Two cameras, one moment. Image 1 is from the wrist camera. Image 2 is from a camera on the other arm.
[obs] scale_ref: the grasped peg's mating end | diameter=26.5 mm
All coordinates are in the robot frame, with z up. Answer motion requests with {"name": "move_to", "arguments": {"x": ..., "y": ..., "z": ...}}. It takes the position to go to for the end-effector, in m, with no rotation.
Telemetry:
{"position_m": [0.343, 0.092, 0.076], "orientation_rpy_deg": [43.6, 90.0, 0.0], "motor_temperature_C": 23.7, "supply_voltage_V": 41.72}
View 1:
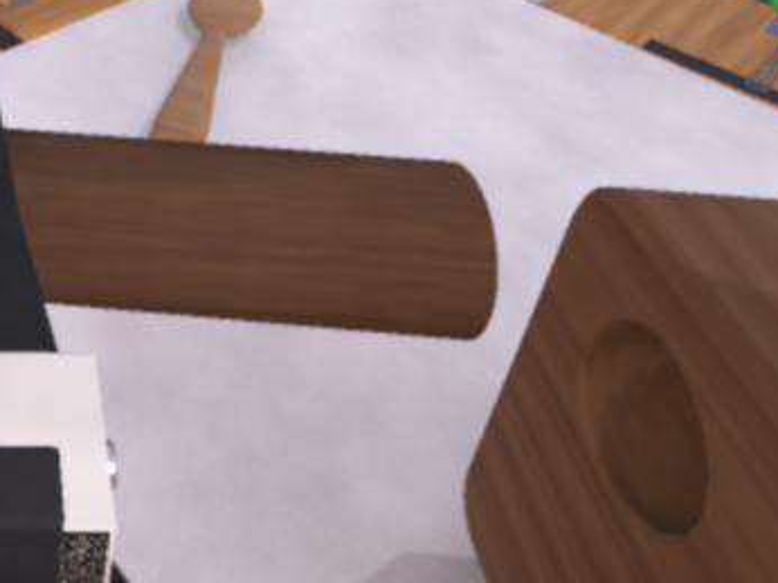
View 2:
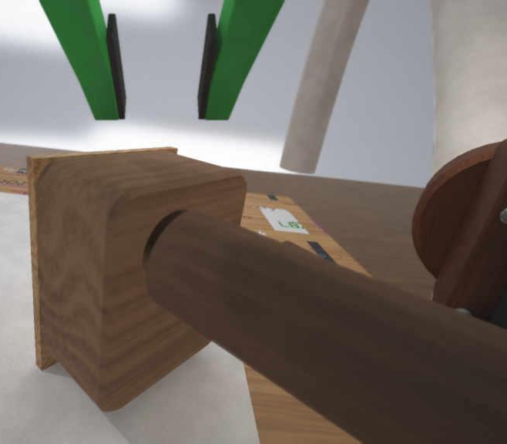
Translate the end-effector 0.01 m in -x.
{"name": "move_to", "arguments": {"x": 0.333, "y": 0.092, "z": 0.076}}
